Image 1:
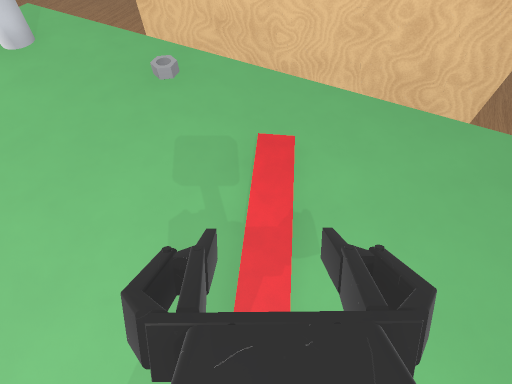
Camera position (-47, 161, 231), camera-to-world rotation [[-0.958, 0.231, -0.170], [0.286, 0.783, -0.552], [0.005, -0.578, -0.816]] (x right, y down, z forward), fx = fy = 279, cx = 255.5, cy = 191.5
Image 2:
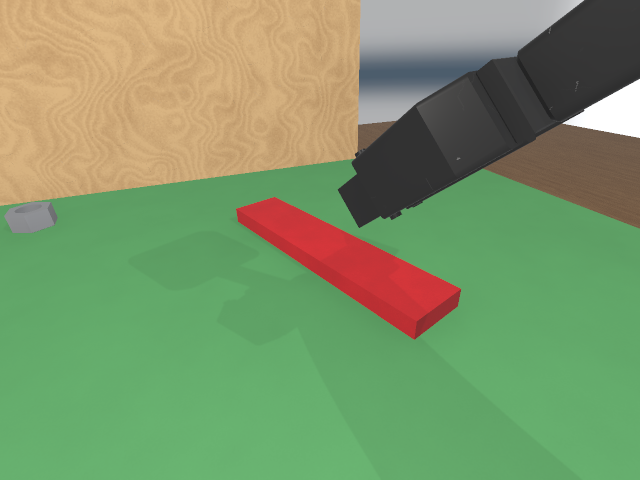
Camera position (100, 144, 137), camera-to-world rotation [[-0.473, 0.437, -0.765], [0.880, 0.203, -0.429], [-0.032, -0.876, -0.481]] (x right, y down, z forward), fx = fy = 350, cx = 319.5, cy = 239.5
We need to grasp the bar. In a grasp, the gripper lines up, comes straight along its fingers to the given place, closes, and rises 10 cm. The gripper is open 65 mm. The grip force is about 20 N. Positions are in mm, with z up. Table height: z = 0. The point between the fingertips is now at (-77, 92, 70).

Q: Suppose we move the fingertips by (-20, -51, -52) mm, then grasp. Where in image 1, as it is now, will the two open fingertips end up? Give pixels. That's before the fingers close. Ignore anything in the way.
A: (234, 212) and (307, 211)

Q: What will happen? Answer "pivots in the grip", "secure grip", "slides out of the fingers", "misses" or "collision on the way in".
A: secure grip

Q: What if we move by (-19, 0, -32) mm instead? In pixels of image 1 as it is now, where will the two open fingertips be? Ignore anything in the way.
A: (248, 255) and (337, 255)

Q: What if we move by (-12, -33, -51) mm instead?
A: (229, 231) and (306, 230)
